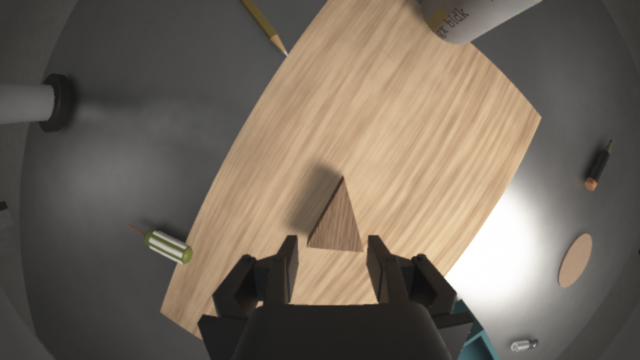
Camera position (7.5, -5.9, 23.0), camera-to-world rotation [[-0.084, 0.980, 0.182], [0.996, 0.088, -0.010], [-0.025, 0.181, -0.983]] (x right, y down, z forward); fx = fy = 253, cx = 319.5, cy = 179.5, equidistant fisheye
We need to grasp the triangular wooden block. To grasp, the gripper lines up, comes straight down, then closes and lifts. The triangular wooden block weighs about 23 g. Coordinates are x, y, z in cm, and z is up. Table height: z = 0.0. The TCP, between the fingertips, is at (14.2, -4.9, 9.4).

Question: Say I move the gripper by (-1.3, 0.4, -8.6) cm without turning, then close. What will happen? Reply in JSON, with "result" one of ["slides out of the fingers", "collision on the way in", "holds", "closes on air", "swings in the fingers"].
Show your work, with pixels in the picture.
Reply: Open fingertips: (314, 195) and (359, 195)
Their height above the table: 0.8 cm
Way in: clear.
The fingers overlap it by 1.4 cm from their tips.
Width at the pads: 2.1 cm
Once gripped, the pads press on it about 20° from head-on.
Weight: about 23 g
Center of mass: (337, 223), 2.5 cm horizontally from the middle of where it's gripped
The pads can hold that.
Answer: {"result": "holds"}

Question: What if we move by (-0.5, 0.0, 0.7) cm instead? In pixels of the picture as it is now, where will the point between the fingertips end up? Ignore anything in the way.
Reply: (333, 247)

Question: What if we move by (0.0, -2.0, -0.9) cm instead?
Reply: (301, 242)

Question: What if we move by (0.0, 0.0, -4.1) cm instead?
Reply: (331, 225)

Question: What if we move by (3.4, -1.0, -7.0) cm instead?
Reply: (316, 249)
